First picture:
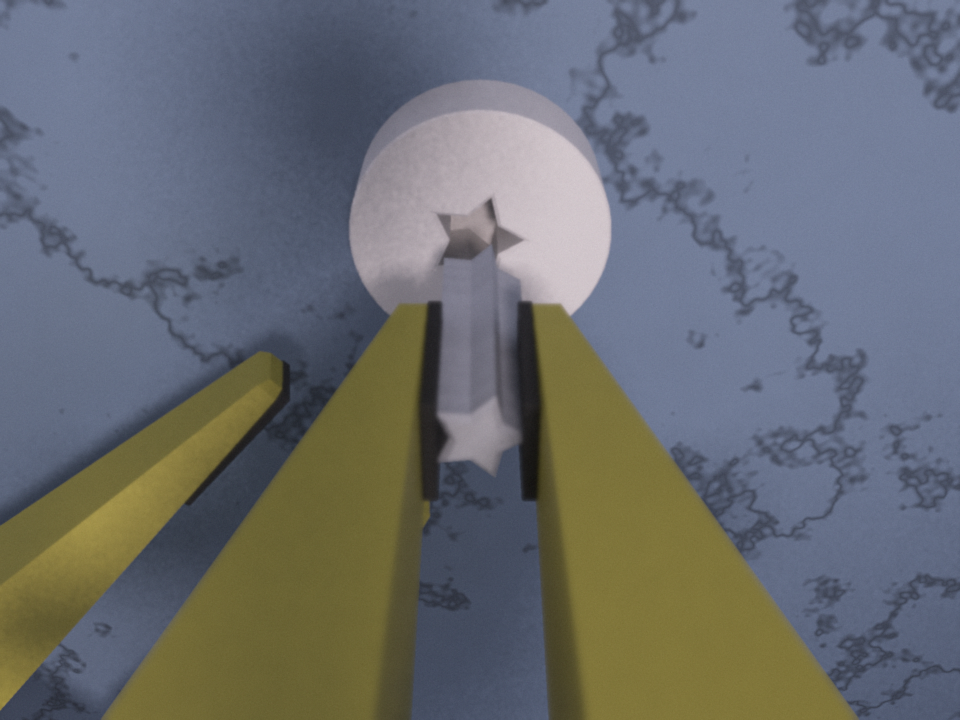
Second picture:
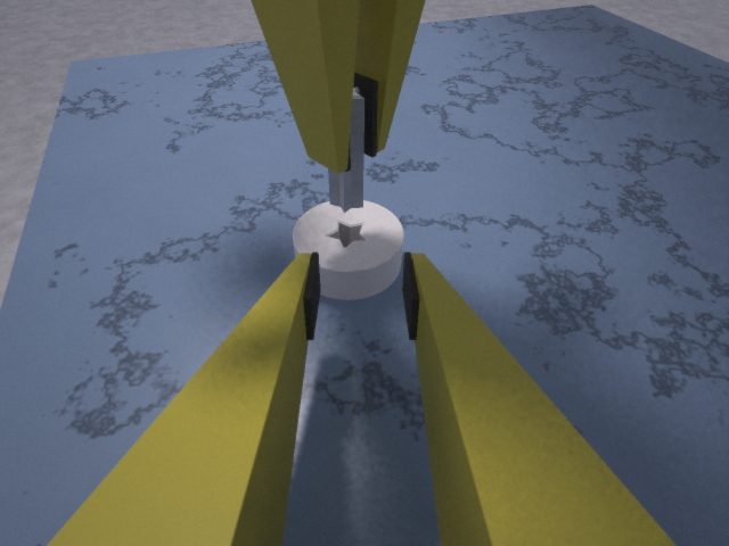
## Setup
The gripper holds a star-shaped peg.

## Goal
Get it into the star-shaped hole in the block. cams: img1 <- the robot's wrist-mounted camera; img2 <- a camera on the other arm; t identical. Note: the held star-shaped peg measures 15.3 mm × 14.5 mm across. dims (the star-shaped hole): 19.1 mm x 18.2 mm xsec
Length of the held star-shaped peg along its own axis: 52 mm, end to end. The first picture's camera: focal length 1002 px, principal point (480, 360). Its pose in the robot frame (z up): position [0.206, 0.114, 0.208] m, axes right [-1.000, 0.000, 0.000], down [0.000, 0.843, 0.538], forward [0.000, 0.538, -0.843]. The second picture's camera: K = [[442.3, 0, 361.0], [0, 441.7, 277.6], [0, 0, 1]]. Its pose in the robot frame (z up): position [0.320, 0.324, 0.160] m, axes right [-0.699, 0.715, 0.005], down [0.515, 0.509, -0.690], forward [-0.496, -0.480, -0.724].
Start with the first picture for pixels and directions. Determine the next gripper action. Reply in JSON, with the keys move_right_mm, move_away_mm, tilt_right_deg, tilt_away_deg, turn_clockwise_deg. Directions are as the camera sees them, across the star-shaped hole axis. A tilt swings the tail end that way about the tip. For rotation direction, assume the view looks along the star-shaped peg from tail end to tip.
{"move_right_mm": -0.5, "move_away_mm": 0.6, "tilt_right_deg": 0, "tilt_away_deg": 0, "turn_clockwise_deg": 0}
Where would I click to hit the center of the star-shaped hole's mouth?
(476, 241)
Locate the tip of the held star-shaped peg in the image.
(478, 277)
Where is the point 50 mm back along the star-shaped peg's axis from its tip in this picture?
(479, 433)
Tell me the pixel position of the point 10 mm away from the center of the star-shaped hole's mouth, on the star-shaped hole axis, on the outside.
(476, 264)
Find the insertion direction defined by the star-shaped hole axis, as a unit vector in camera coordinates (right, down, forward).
[0.00, -0.54, 0.84]
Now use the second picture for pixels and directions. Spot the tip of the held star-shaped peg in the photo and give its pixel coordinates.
(347, 204)
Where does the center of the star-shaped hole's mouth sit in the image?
(348, 233)
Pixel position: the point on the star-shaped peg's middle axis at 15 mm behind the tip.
(346, 176)
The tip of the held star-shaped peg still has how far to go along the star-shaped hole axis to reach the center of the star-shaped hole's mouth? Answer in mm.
16.8 mm
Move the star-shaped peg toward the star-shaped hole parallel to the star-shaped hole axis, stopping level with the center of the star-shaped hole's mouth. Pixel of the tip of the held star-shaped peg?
(348, 232)
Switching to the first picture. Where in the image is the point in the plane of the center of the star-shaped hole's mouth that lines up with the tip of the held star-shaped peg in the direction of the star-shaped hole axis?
(478, 239)
